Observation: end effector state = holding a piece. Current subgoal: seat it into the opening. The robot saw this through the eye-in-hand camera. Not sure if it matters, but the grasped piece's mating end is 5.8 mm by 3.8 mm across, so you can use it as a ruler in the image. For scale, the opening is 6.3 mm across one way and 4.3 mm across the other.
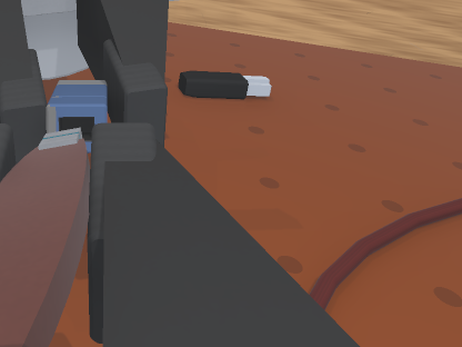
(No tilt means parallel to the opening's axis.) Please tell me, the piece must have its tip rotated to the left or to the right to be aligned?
To the left.
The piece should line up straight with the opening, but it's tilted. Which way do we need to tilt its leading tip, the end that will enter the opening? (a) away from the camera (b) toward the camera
b
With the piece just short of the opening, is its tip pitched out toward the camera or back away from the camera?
Back away from the camera
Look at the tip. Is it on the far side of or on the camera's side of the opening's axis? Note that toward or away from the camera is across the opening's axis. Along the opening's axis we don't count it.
Camera's side
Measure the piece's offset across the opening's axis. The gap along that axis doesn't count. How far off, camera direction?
0.6 mm too close to the camera.
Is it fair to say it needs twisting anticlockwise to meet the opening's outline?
No
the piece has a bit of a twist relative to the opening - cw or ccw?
ccw
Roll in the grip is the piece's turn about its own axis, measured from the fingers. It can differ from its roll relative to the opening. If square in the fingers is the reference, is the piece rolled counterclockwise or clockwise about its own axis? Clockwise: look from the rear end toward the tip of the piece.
Counterclockwise
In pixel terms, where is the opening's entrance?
[76, 129]
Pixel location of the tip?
[65, 141]
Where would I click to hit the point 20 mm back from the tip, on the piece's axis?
[48, 181]
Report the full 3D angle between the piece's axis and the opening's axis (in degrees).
4
